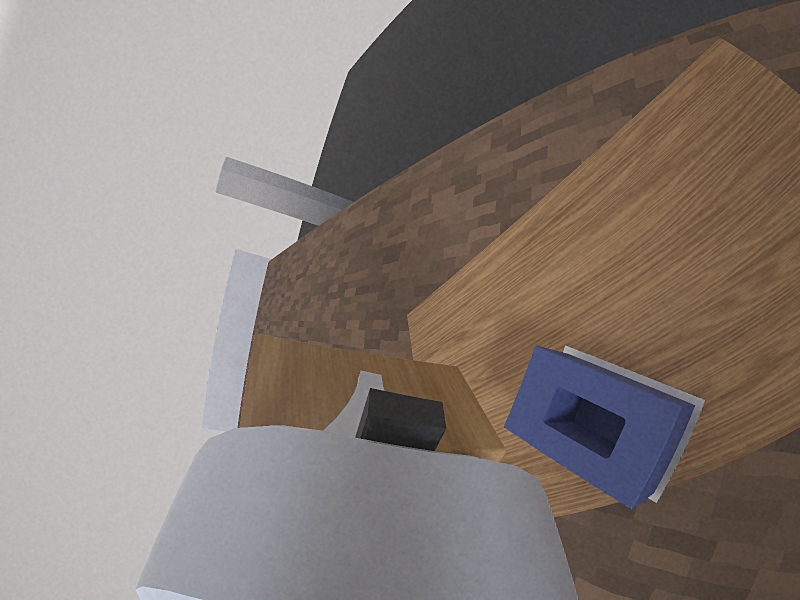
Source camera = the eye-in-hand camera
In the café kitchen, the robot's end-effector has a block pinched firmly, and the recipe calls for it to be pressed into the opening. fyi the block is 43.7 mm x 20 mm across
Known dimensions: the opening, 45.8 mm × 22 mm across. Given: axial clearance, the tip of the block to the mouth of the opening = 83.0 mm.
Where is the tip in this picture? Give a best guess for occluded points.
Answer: (466,424)
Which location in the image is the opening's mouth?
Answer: (582,421)
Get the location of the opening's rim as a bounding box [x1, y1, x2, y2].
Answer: [542, 385, 627, 460]
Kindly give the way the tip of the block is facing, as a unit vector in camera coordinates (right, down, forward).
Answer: [0.92, 0.20, 0.34]
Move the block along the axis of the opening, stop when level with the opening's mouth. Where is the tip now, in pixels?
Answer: (578,421)
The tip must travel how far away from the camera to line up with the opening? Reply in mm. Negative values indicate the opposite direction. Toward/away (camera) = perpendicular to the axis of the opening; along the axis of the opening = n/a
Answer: -2.4
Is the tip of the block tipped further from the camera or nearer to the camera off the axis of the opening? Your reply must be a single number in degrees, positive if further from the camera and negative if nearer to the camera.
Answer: -11
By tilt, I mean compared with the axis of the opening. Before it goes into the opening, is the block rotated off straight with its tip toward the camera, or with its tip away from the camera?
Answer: It's rotated with its tip toward the camera.
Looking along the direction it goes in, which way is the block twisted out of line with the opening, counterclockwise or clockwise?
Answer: It's twisted 17° clockwise out of line.
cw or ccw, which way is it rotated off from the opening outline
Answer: cw
